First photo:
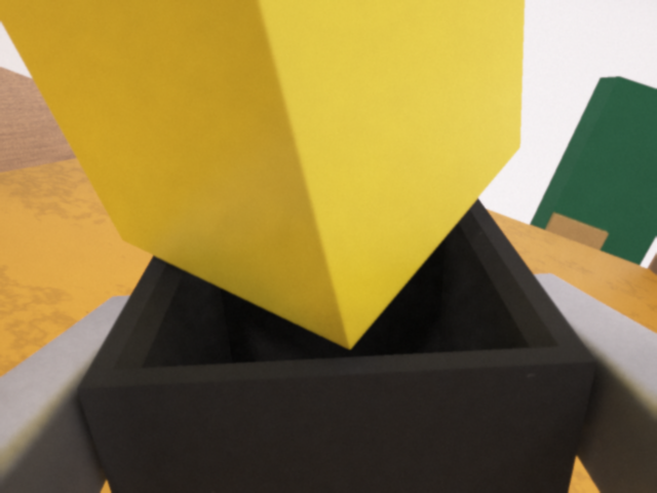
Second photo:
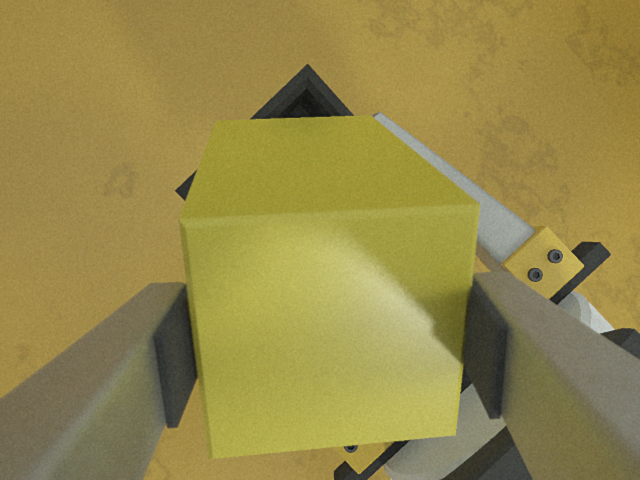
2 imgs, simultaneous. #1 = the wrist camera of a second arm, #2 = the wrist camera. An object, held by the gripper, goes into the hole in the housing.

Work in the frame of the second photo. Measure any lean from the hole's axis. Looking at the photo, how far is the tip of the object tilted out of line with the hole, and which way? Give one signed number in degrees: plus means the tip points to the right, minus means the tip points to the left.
-2°
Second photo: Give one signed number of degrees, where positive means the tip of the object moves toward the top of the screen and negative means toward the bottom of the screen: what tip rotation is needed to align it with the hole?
-15
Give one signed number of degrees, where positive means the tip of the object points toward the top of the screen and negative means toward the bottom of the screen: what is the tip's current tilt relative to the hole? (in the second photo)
15
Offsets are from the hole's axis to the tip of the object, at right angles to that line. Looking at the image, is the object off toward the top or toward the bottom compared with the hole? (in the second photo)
It's off toward the top of the image.
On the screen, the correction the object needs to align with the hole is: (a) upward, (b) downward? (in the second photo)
(b) downward
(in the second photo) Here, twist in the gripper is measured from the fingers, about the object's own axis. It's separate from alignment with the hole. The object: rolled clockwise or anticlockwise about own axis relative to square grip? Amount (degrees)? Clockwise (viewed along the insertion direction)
1° clockwise
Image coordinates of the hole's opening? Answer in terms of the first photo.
(330, 254)
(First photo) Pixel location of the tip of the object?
(320, 199)
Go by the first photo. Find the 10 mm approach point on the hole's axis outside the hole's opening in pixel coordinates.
(326, 190)
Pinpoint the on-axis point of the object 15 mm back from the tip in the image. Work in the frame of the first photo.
(297, 104)
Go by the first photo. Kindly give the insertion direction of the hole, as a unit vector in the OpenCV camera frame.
[0.05, 0.89, 0.45]
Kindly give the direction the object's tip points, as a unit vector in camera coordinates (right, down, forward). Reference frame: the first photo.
[0.19, 0.76, 0.62]
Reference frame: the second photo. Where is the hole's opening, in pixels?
(303, 194)
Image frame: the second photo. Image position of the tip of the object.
(296, 191)
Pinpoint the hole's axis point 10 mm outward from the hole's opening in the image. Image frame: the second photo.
(305, 196)
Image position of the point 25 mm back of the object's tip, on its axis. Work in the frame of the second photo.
(304, 222)
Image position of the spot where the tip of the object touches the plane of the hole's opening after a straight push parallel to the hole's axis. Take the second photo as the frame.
(295, 190)
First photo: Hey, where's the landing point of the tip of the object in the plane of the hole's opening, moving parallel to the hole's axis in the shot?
(323, 247)
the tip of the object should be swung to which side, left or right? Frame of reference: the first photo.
left
